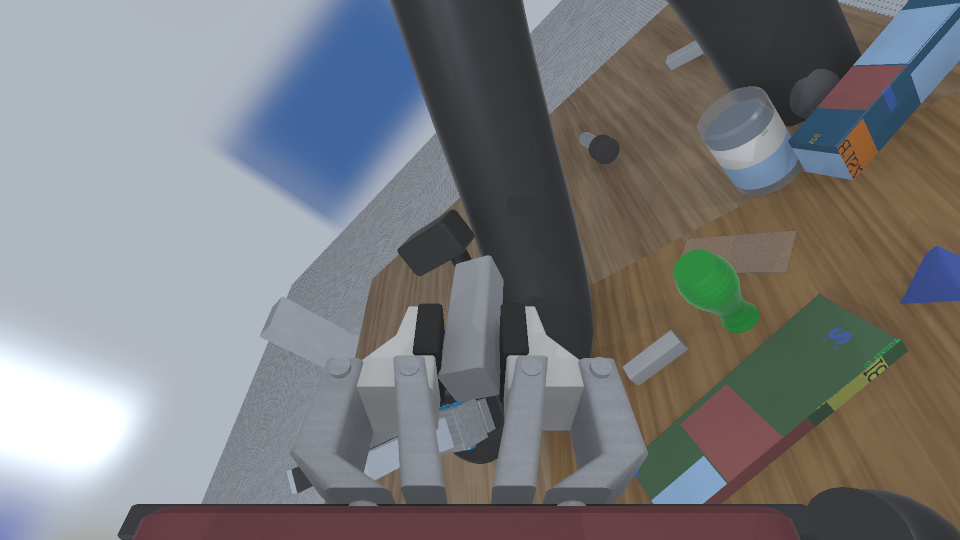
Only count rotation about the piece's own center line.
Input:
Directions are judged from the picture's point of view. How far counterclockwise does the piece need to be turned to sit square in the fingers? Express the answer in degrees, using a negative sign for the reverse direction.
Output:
-22.5

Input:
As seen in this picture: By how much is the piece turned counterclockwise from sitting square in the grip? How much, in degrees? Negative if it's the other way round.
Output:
22.5

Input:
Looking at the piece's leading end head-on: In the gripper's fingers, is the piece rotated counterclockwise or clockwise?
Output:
Clockwise

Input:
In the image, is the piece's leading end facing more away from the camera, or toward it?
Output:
Away

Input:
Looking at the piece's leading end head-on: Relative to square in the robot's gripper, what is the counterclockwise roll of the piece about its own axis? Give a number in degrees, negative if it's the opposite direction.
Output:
-22.5
